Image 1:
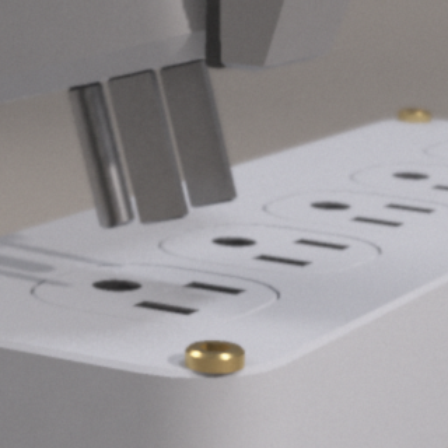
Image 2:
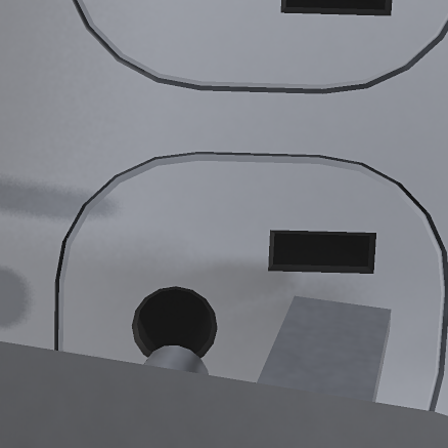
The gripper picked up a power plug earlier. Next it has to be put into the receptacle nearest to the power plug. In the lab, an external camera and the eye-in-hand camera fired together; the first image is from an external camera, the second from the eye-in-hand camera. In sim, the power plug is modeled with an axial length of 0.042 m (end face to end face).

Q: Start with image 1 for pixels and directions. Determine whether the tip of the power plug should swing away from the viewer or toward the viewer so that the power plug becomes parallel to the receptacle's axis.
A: away

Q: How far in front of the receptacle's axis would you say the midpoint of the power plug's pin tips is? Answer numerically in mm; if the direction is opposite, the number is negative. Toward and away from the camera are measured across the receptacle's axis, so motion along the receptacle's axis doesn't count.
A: -0.1

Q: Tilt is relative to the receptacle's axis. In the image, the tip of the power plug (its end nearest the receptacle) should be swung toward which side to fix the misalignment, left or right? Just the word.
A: left
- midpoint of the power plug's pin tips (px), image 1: (156, 218)
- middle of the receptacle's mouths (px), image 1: (156, 292)
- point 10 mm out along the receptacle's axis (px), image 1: (157, 215)
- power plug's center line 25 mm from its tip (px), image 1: (109, 22)
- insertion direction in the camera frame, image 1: [-0.05, 0.94, 0.34]
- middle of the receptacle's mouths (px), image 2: (251, 329)
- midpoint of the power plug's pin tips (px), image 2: (261, 388)
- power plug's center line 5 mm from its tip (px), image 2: (246, 423)
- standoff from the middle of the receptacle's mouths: 9.6 mm
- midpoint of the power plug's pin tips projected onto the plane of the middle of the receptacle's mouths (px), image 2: (249, 328)
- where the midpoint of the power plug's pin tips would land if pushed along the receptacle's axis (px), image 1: (155, 291)
